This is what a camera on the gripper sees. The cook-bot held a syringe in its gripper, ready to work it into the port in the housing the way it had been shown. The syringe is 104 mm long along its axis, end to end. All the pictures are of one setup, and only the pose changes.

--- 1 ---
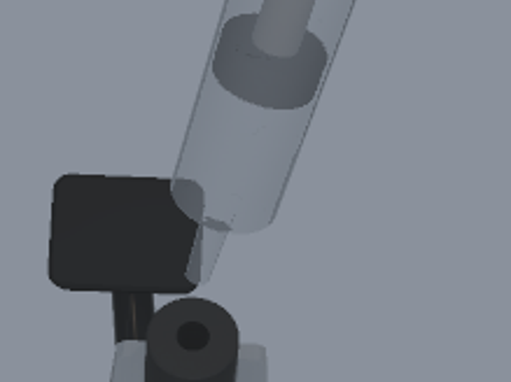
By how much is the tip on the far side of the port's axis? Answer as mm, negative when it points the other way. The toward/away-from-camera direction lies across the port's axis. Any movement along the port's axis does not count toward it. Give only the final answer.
3.9

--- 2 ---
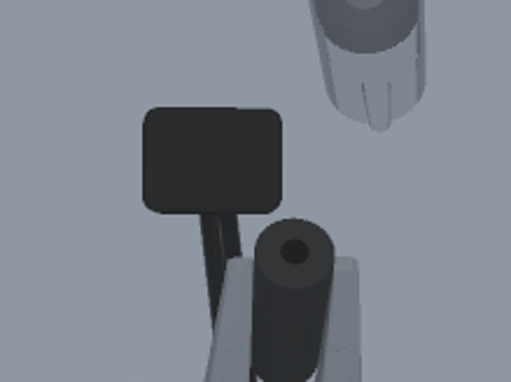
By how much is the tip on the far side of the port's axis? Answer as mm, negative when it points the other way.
14.4
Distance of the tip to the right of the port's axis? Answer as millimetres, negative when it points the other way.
12.4

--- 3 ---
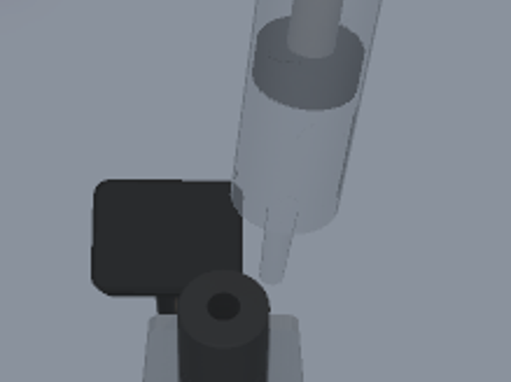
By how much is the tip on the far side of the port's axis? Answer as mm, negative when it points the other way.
1.0
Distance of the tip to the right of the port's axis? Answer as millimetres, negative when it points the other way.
7.9

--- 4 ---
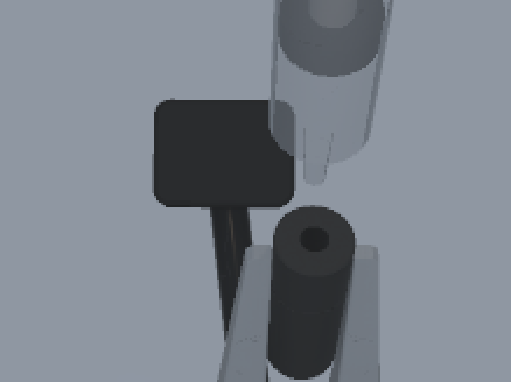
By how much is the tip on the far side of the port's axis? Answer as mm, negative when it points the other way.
0.9
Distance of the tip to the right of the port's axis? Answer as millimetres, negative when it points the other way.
-1.5

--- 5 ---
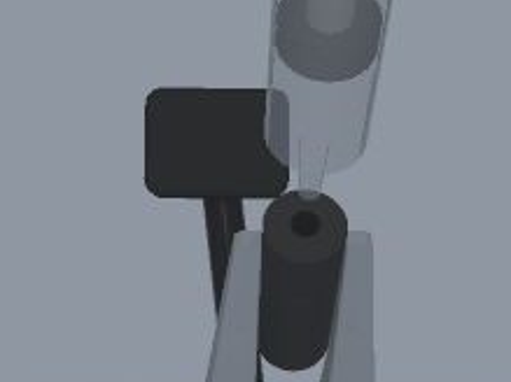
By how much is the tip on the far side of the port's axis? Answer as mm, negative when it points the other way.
0.0
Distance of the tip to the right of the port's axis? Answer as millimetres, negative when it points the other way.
0.0

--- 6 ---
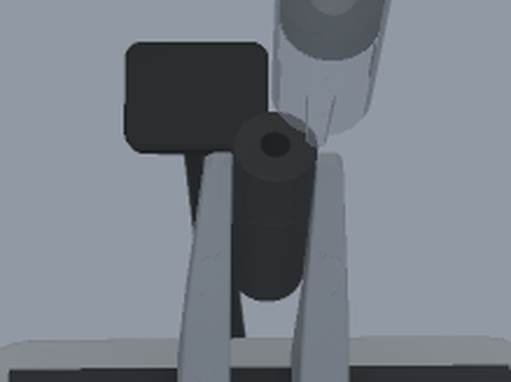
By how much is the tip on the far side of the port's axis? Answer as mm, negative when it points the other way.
0.0
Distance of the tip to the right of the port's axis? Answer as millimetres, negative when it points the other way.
7.5

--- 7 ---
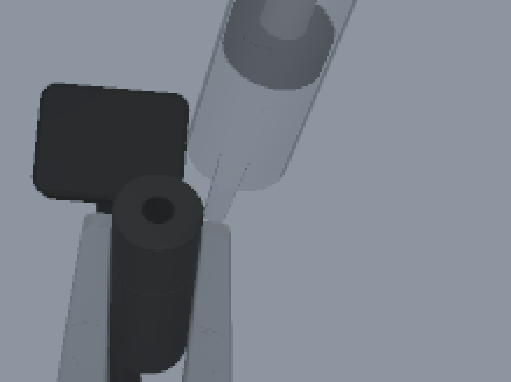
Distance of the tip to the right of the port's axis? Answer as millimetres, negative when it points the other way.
9.9

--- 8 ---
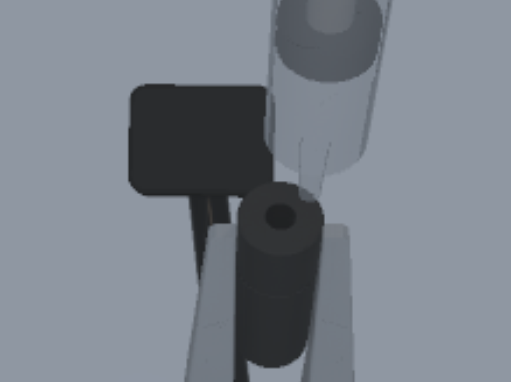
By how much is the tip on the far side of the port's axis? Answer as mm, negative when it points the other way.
1.4
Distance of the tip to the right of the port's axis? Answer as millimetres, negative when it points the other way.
4.8
